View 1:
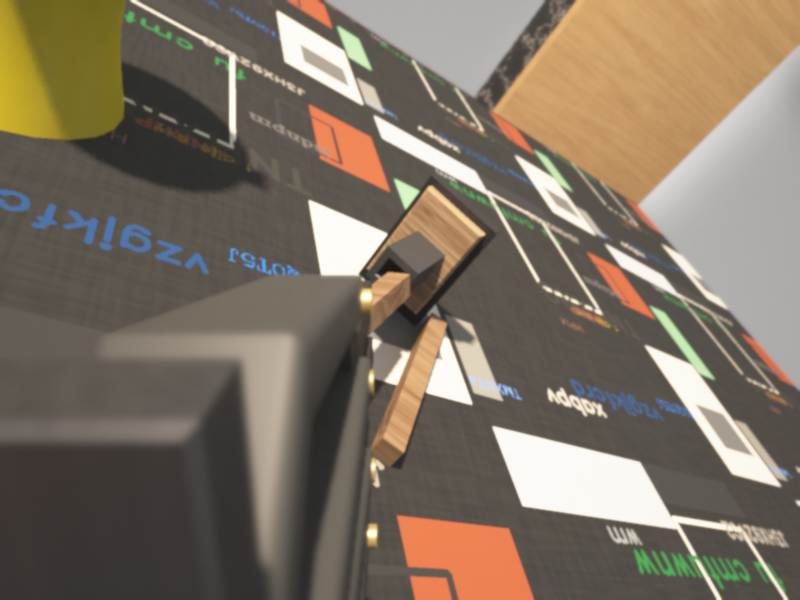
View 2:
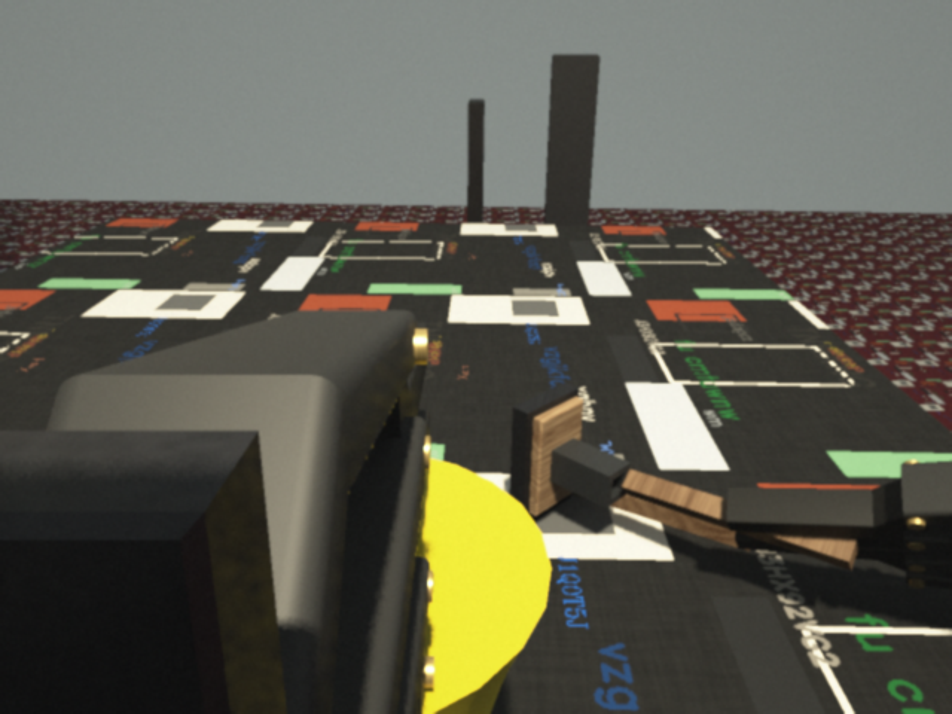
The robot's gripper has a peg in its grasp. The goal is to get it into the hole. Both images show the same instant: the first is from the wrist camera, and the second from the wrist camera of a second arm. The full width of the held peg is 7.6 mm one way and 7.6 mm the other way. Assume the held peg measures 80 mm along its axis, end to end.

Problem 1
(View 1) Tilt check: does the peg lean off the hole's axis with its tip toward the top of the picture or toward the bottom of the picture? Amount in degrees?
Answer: Down, 1.2°
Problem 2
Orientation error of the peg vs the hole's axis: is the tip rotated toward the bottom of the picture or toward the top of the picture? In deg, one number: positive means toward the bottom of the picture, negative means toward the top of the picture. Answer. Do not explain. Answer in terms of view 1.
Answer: 1.2
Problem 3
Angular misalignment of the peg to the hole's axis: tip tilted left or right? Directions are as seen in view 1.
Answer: Left
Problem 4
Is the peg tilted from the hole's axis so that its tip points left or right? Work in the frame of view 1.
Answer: Left
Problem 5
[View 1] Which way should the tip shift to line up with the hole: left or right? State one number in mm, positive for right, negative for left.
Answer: -3.6
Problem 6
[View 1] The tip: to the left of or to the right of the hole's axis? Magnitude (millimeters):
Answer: Right, 3.6 mm
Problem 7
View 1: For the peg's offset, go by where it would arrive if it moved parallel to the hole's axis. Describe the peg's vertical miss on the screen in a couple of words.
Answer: Too far down
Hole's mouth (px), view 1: (391, 274)
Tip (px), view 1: (399, 284)
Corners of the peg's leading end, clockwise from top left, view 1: (388, 272), (409, 274), (409, 296), (388, 293)
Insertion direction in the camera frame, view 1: [0.39, -0.30, 0.87]
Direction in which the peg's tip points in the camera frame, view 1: [0.29, -0.29, 0.91]
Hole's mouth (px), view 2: (618, 485)
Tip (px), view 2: (628, 482)
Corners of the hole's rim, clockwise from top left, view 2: (613, 480), (625, 472), (623, 490), (611, 498)
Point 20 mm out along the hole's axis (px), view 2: (665, 507)
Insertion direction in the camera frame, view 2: [-0.72, -0.28, 0.64]
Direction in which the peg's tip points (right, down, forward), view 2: [-0.76, -0.19, 0.62]
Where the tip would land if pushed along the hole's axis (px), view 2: (625, 480)
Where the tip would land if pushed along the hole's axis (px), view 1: (401, 282)
